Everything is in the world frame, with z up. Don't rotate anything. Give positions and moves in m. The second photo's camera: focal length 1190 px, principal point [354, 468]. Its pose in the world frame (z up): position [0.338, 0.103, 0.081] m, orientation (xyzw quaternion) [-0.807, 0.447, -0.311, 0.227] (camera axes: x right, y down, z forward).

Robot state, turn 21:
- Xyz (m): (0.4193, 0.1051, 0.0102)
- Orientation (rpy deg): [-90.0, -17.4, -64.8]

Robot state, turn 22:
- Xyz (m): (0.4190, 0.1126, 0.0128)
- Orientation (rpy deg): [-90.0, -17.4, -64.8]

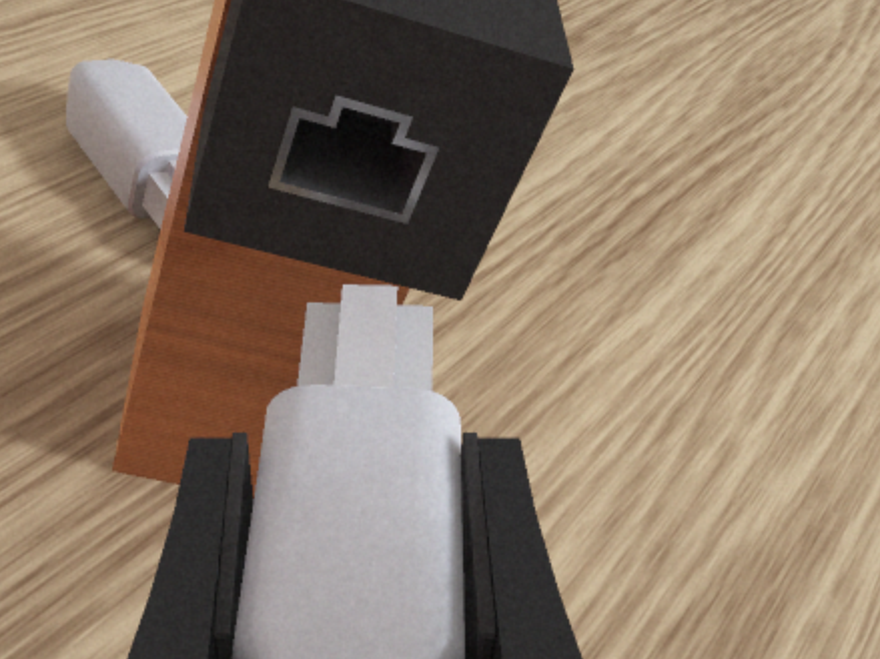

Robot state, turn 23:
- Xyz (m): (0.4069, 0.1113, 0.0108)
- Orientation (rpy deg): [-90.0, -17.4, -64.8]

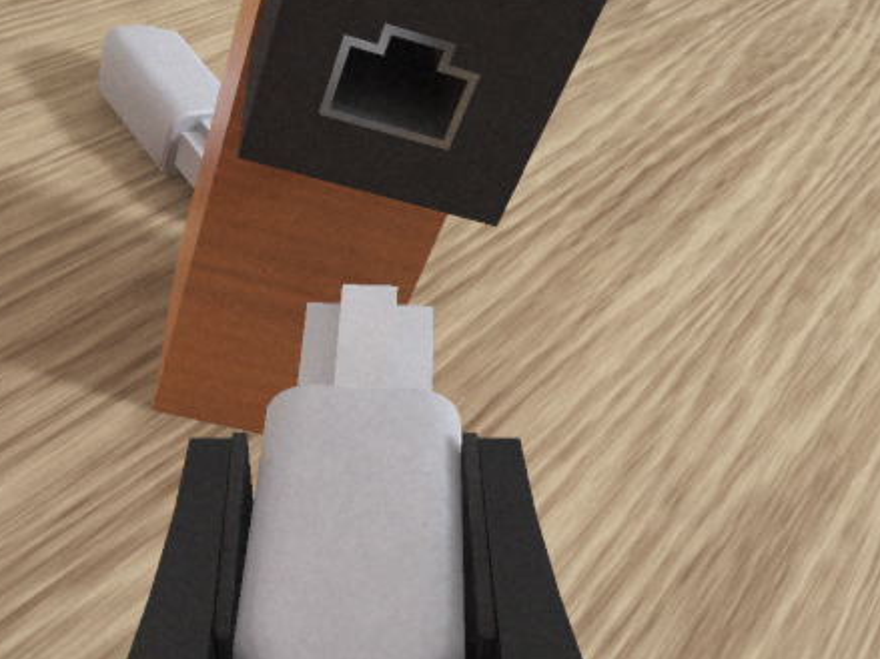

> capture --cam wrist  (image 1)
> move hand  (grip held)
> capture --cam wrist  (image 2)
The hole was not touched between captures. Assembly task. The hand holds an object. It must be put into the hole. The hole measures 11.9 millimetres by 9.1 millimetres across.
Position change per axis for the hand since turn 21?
(-0.0124, 0.0062, 0.0006)
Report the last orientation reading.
[-90.0, -17.4, -64.8]
